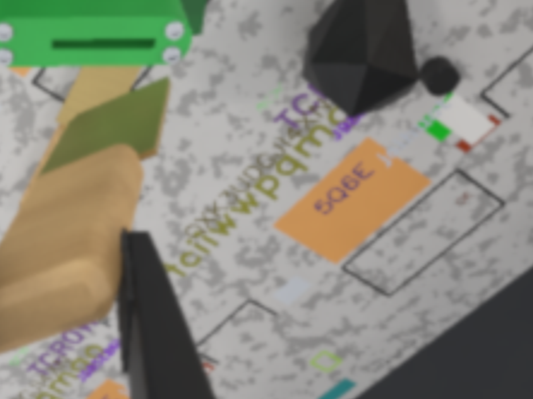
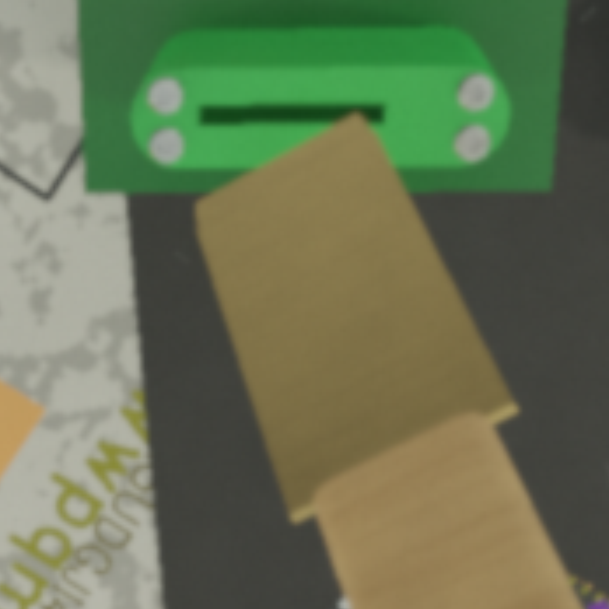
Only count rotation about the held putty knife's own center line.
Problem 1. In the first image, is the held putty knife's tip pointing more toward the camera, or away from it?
Away

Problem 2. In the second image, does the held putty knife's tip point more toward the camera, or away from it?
Away

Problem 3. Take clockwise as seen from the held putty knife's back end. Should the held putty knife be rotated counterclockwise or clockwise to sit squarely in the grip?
Clockwise

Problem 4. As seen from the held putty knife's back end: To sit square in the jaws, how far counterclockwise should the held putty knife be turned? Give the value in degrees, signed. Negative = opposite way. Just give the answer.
-26

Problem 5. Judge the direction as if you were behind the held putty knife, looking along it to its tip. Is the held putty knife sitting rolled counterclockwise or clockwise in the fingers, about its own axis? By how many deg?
Counterclockwise, 26°

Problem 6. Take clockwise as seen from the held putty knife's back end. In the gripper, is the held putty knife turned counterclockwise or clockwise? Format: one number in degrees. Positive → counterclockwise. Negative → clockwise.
26
